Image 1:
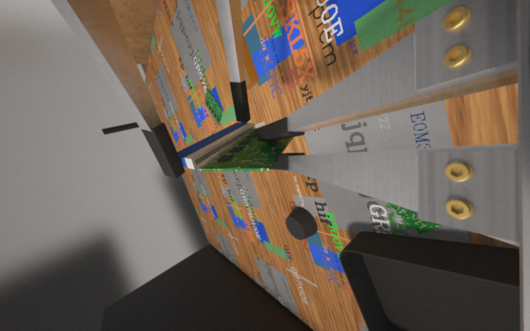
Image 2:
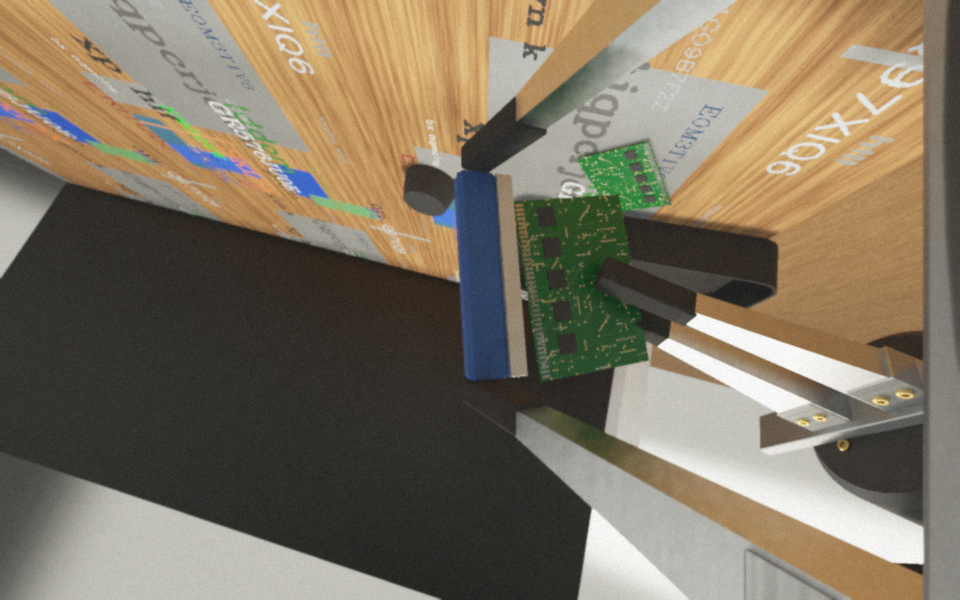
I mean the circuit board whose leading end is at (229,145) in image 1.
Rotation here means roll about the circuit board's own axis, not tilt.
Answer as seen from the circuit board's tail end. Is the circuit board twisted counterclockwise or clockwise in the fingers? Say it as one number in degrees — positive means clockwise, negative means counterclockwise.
-27
